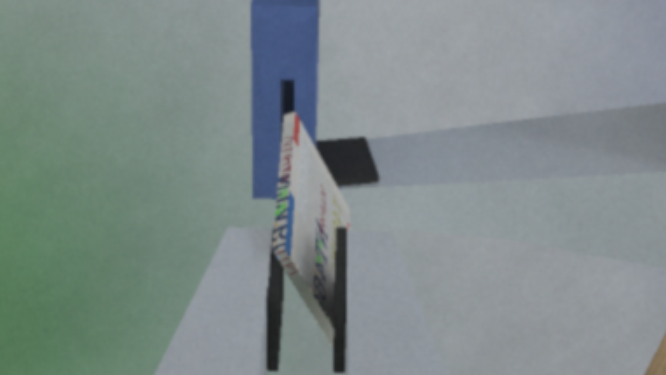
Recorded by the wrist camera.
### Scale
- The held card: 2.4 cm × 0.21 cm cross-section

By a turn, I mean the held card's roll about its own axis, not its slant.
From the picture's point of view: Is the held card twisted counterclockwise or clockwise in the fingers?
Counterclockwise
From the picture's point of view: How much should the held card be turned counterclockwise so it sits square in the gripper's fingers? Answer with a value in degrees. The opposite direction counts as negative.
-25
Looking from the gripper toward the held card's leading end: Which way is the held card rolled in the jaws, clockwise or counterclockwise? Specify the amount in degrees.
25° counterclockwise
